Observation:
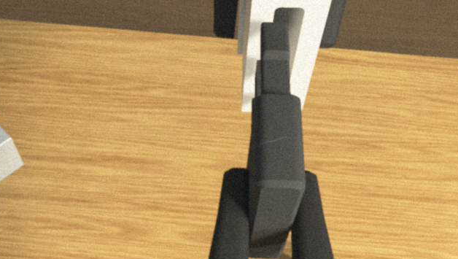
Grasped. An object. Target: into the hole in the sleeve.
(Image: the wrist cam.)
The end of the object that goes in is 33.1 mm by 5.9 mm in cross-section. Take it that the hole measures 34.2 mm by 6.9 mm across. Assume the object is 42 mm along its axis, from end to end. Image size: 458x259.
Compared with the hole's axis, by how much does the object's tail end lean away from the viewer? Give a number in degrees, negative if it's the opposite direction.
0.0
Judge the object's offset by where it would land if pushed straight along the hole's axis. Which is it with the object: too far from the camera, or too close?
Too close to the camera, 3.3 mm.
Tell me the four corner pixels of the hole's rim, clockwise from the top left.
(274, 6), (305, 7), (285, 101), (260, 100)
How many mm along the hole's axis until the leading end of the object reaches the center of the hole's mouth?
5.4 mm
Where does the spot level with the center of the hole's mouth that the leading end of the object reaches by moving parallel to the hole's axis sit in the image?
(267, 51)
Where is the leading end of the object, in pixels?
(267, 68)
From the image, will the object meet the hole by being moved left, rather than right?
No
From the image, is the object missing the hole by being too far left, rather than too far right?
Yes
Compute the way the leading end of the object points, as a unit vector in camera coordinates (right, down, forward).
[0.06, -0.87, 0.49]
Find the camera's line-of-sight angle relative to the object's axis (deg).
48.7°
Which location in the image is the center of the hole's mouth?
(280, 59)
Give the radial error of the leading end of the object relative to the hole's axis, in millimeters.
4.6 mm
